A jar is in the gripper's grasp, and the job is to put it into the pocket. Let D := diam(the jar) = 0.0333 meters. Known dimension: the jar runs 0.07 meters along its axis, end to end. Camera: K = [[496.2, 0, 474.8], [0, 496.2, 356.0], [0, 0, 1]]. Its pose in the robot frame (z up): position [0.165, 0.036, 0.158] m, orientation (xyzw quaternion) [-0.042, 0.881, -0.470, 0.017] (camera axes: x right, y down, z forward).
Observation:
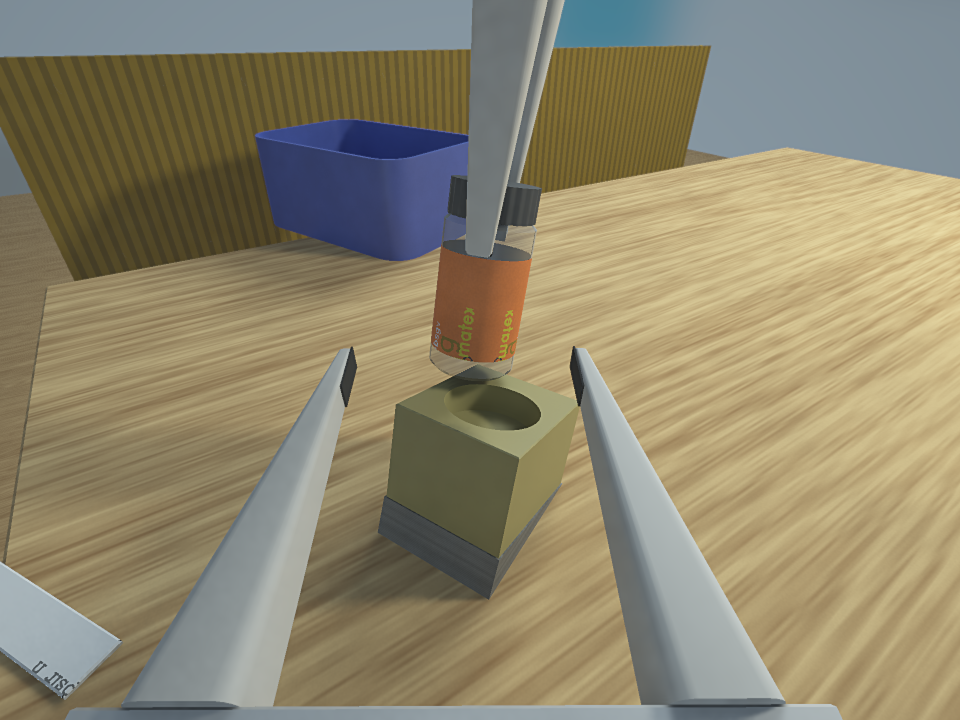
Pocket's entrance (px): (492, 405)
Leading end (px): (470, 364)
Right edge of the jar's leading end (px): (506, 370)
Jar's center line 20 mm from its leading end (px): (477, 317)
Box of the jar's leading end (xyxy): [433, 350, 506, 381]
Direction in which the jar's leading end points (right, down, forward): [-0.14, 0.91, 0.39]
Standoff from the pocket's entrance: 4.6 mm
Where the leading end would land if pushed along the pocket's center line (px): (468, 375)
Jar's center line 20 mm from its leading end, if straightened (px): (477, 317)
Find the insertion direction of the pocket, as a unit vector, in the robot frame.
[0.12, 0.23, -0.97]
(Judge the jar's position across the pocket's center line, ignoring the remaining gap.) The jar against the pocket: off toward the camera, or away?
away
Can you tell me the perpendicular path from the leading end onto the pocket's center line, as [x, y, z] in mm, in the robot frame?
[-11.0, 23.1, 4.2]
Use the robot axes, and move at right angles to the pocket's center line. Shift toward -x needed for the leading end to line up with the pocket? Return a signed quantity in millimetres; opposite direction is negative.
11.0
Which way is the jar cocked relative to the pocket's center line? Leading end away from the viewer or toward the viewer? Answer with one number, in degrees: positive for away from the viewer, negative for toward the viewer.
2
